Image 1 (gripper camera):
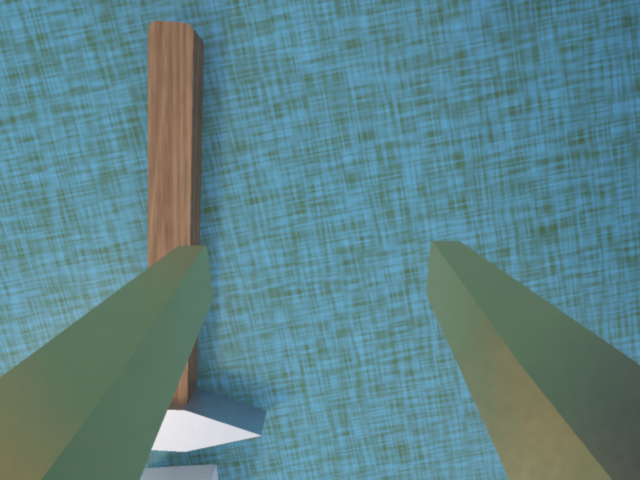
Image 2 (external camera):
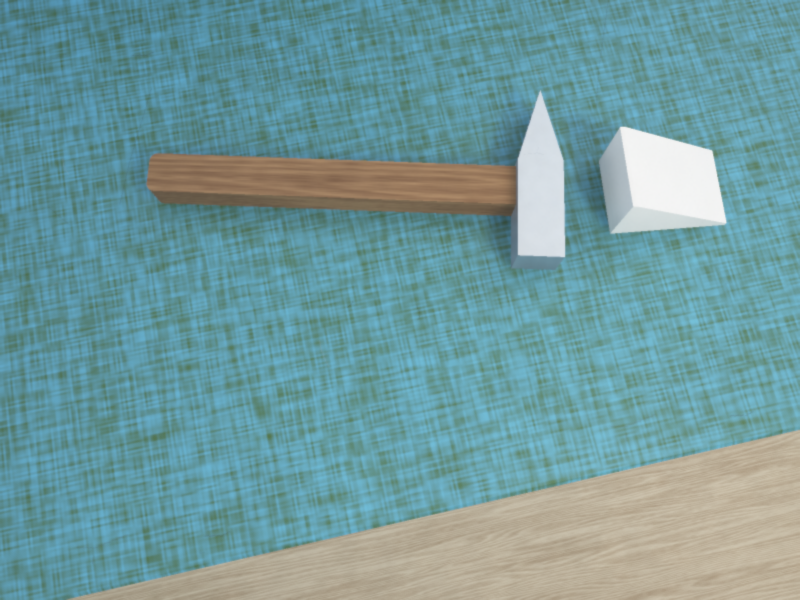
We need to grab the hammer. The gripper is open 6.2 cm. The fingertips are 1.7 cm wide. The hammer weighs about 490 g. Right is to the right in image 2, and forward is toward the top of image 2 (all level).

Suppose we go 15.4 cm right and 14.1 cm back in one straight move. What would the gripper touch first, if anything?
Nothing
